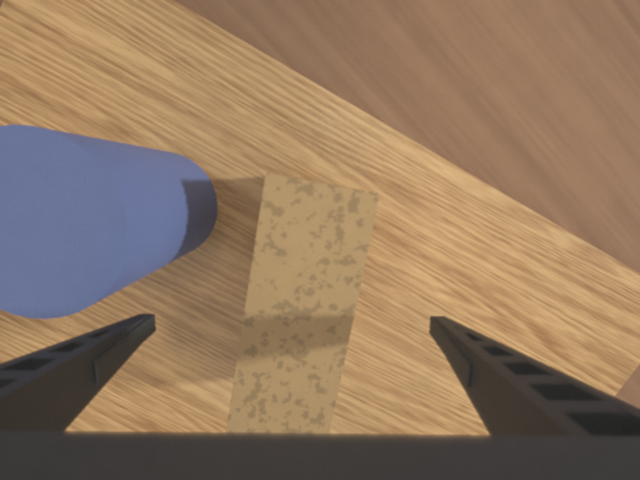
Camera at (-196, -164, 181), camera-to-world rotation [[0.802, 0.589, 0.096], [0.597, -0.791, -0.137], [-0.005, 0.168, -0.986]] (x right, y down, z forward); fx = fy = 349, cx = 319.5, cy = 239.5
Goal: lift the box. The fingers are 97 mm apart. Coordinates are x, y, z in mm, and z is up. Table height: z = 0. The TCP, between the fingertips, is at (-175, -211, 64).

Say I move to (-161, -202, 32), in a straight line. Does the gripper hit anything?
No

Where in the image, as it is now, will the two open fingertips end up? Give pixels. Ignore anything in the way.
(226, 296) and (444, 298)

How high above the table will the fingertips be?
32 mm

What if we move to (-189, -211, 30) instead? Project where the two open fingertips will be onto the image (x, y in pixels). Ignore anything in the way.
(164, 273) and (381, 275)

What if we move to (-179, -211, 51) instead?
(162, 303) and (411, 305)

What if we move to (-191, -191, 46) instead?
(168, 241) and (414, 243)

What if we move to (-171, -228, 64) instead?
(139, 364) and (406, 366)

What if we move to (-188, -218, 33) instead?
(154, 289) and (374, 291)

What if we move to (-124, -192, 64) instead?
(300, 362) and (569, 364)

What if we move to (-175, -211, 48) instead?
(174, 306) and (417, 308)

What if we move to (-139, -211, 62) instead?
(240, 375) and (503, 377)
